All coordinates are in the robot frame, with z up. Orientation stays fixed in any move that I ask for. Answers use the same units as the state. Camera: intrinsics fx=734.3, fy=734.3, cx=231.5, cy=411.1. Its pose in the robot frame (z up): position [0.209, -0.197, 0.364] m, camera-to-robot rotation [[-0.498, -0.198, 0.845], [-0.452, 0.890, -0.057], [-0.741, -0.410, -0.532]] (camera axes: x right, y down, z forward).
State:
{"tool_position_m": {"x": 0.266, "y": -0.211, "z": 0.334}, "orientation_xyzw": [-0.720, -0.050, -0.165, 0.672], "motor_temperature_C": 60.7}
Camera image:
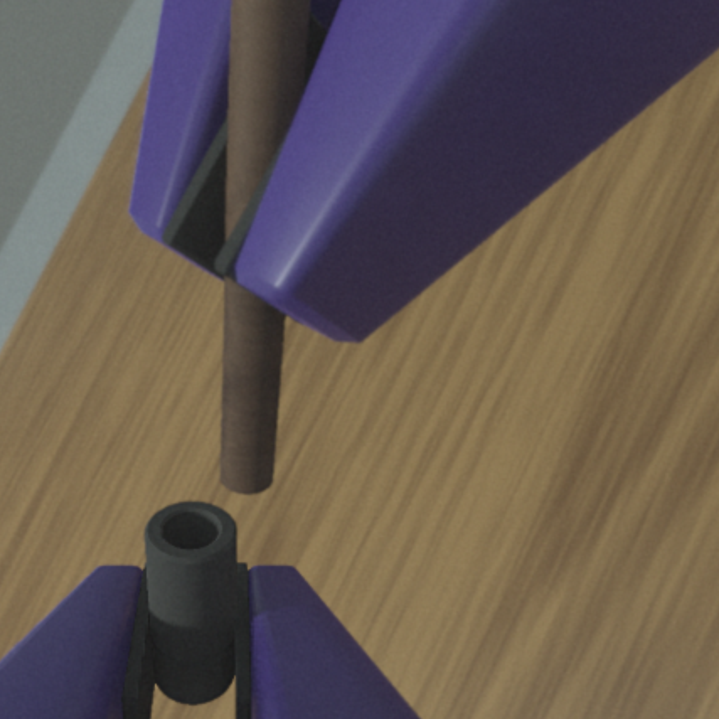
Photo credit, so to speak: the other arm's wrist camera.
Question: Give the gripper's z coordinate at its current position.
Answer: 0.334 m
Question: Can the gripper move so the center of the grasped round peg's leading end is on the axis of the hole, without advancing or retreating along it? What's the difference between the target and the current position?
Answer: {"x": 0.000, "y": 0.004, "z": 0.005}
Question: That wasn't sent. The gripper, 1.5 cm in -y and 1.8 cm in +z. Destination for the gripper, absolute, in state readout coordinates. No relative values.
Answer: {"x": 0.266, "y": -0.226, "z": 0.352}
